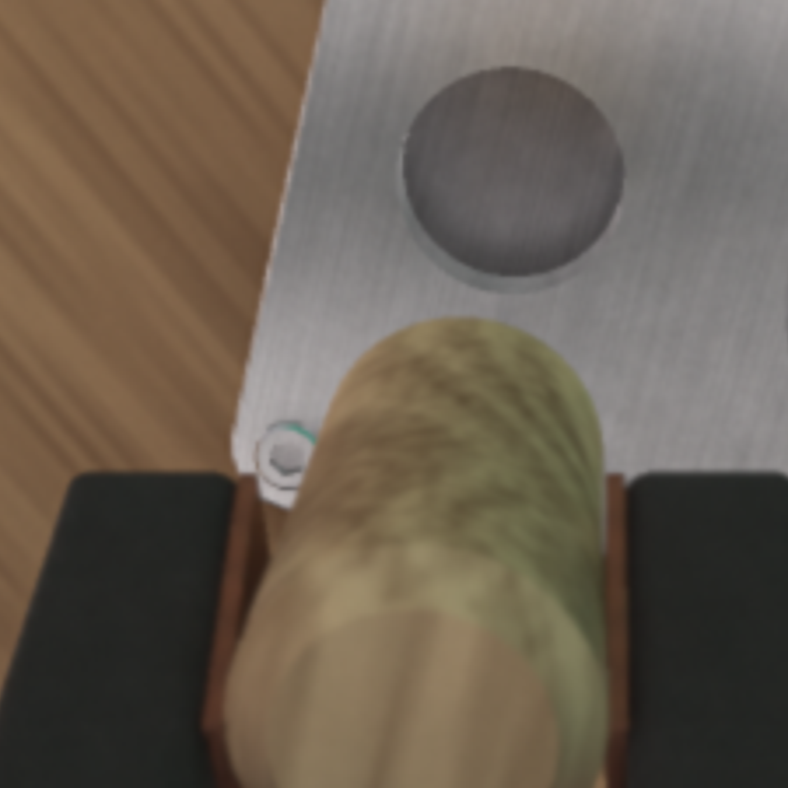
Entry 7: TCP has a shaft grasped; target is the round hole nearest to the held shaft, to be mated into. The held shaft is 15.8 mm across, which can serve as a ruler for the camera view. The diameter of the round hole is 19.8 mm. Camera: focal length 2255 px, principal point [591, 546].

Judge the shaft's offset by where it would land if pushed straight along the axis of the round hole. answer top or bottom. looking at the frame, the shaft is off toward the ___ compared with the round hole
bottom
